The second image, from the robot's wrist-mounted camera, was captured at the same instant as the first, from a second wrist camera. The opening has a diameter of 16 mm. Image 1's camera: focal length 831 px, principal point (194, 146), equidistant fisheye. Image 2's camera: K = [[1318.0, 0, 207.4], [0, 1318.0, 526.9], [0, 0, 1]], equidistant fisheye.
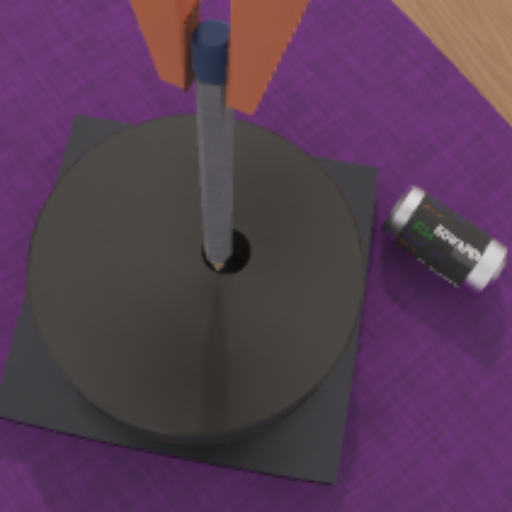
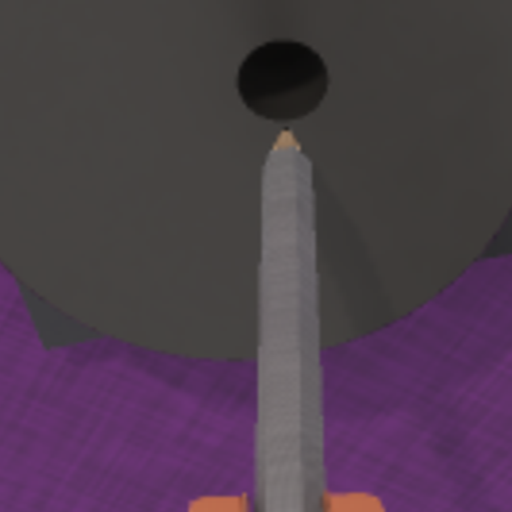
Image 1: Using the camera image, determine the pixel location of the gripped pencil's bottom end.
(218, 270)
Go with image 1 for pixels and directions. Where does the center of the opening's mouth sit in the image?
(226, 251)
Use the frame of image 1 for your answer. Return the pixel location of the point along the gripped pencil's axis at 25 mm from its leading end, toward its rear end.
(217, 238)
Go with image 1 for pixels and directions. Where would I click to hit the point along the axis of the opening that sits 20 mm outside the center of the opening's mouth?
(228, 229)
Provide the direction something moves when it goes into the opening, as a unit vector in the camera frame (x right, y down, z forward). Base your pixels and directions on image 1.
[0.00, 0.44, 0.90]
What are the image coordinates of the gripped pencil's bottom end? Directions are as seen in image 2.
(286, 128)
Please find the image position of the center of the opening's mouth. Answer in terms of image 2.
(282, 81)
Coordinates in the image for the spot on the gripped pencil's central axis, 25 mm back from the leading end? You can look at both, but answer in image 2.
(287, 194)
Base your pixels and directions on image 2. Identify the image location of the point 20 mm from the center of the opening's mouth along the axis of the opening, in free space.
(290, 134)
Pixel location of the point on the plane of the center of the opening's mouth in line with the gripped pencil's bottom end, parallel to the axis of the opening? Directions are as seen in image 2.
(285, 120)
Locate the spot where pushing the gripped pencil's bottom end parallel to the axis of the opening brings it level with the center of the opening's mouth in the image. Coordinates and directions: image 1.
(218, 273)
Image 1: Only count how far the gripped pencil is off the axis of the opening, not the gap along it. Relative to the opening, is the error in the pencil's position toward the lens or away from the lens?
Toward the lens
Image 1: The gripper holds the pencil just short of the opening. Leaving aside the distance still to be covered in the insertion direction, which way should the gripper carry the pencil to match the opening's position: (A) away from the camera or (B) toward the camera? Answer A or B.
A
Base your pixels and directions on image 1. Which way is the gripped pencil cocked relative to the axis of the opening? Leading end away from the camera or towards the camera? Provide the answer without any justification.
Towards
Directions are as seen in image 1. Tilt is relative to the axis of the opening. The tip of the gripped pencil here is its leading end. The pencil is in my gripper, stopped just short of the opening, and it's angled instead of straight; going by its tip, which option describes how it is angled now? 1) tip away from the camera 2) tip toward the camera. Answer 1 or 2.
2
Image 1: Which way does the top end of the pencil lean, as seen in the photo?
Left
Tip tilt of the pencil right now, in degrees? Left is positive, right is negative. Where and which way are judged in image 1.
-2°
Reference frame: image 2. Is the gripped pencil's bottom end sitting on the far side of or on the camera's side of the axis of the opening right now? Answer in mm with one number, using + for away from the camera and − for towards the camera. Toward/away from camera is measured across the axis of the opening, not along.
7.9
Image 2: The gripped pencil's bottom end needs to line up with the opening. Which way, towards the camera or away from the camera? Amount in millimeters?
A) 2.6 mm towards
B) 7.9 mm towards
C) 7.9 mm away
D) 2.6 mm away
B
